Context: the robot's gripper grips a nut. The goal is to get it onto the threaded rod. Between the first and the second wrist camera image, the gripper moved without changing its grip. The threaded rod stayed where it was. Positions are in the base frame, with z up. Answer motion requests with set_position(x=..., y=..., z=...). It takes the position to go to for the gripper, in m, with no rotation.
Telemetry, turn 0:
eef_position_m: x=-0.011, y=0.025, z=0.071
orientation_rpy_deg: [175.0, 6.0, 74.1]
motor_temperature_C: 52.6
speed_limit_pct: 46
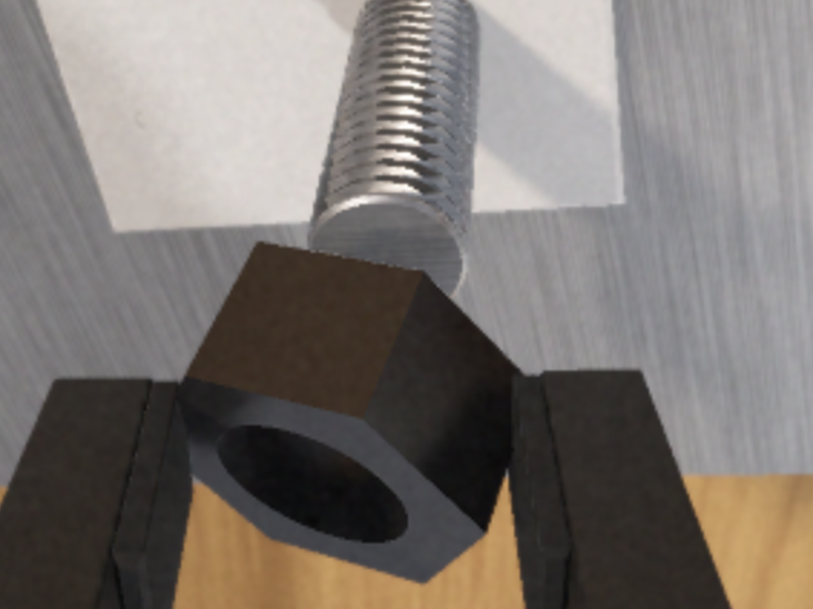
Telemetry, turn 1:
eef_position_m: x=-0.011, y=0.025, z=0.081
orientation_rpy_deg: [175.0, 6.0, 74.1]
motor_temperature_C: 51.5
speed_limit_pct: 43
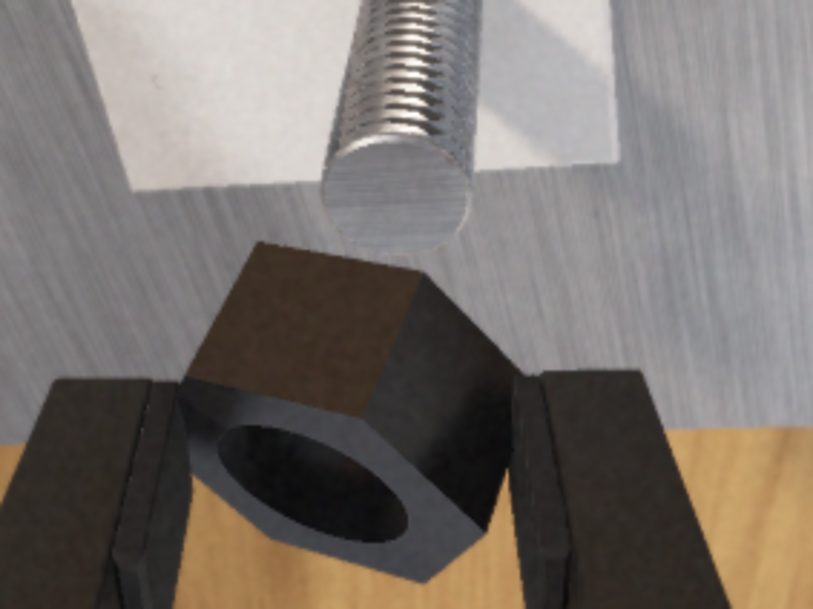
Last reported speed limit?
43%
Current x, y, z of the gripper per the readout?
x=-0.011, y=0.025, z=0.081
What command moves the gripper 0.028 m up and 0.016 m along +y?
set_position(x=-0.011, y=0.041, z=0.109)
